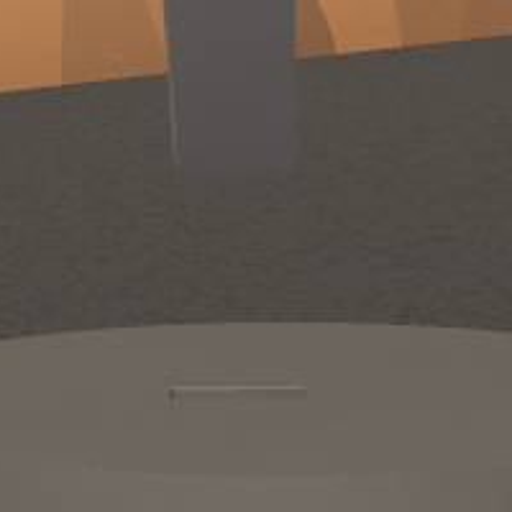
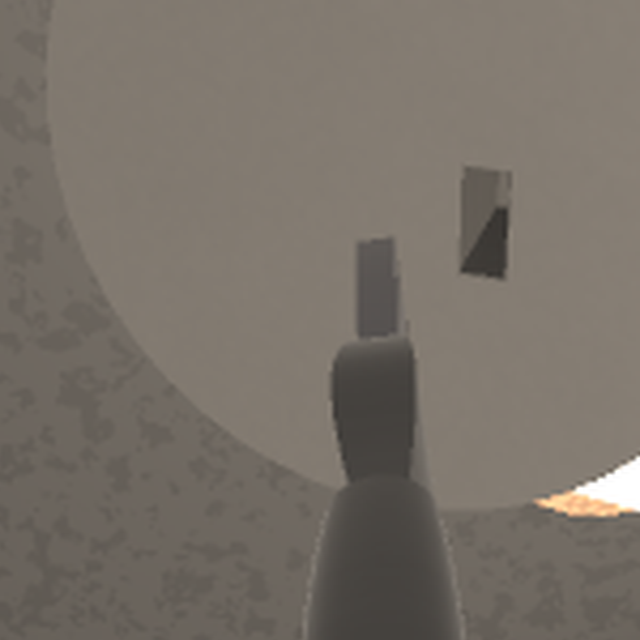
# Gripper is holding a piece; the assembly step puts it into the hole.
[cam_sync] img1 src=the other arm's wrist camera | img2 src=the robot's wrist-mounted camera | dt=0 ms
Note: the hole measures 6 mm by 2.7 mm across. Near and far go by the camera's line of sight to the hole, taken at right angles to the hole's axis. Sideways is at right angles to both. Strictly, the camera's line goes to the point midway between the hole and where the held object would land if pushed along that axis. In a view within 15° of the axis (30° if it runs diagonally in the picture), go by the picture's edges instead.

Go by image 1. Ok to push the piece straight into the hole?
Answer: Not yet. Swing the piece's tail end 16° away from the viewer, pivoting on its tip. Roll it 9° clockwise, as seen from its tail end. Shift the piece 3.2 mm toward the viewer. Then slide it straight in.
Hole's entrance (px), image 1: x=237, y=392
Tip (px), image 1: x=235, y=168
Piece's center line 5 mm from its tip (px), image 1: x=230, y=41
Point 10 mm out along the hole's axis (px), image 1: x=231, y=147
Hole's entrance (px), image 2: x=483, y=224
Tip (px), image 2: x=382, y=285
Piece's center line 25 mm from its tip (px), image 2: x=388, y=550
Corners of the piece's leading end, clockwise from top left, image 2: x=357, y=239, x=394, y=234, x=407, y=329, x=371, y=334
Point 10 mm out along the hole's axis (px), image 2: x=437, y=301
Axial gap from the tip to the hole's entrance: 9.2 mm
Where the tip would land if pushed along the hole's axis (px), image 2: x=427, y=215
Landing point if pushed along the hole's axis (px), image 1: x=239, y=380
